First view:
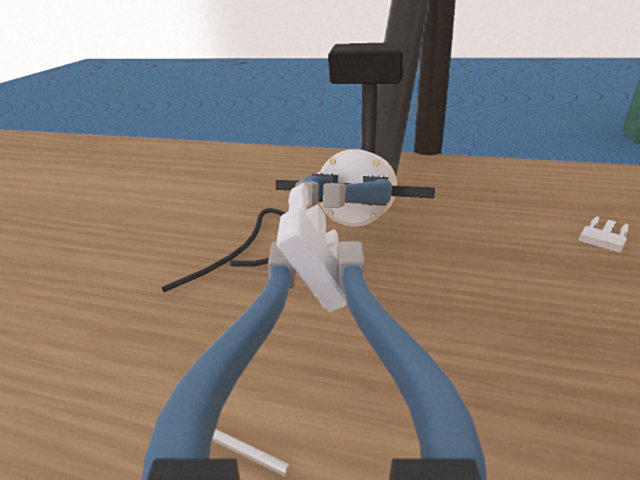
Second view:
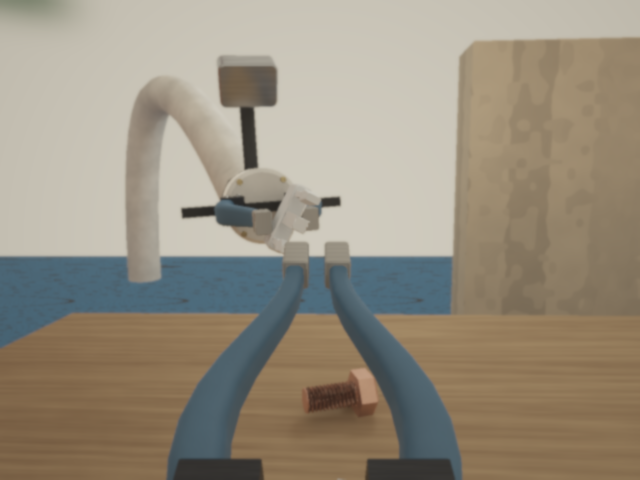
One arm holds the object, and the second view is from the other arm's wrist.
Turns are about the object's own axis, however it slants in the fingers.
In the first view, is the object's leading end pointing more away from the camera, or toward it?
away
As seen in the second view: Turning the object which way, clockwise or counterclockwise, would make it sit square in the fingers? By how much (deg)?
30° counterclockwise
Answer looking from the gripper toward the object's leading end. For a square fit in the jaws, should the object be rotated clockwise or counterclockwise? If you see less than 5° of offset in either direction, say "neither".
clockwise
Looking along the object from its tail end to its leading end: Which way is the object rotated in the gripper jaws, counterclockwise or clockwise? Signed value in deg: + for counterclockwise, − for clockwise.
30
